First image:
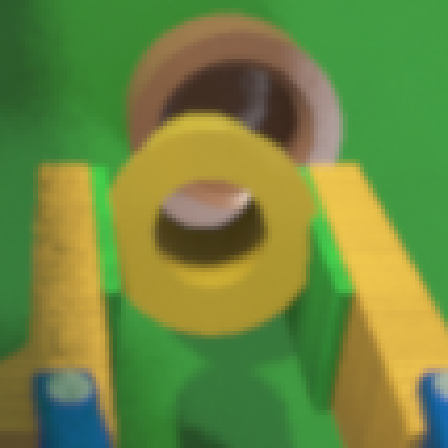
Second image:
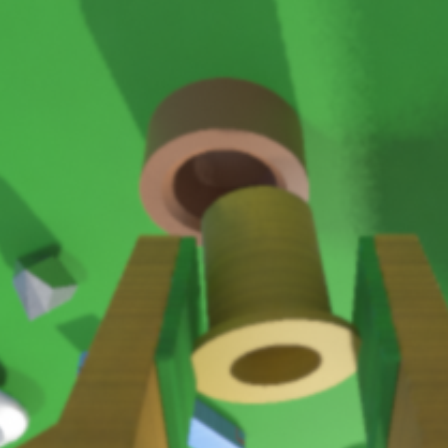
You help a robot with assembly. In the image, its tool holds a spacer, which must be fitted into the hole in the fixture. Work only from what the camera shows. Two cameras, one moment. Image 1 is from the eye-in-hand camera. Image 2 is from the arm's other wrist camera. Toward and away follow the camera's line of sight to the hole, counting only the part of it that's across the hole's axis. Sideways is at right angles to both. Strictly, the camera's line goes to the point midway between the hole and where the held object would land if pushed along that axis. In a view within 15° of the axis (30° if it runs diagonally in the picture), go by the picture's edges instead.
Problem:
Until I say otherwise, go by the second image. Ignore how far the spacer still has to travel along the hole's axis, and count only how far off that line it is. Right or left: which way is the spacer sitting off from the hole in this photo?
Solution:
right
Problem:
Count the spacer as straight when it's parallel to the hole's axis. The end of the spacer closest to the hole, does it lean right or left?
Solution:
It leans left.
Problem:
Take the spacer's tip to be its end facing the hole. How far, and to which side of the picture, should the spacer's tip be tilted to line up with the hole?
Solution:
4.9° to the right
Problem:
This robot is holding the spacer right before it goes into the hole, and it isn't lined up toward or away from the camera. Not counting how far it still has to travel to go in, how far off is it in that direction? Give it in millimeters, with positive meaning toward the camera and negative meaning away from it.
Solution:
+4 mm
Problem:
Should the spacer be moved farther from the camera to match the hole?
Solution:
Yes
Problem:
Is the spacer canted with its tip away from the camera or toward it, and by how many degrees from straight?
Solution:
Tip toward the camera, 3.3°
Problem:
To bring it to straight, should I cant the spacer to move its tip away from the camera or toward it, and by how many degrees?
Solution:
Tip away from the camera, 3.3°
